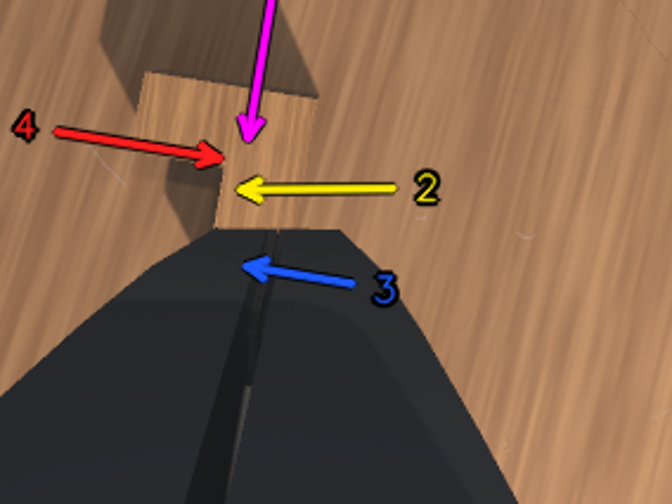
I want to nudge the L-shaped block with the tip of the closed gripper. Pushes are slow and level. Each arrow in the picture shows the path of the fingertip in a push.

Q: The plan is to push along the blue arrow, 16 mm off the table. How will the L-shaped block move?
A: It slides, and turns clockwise by about 25° (seen from above).
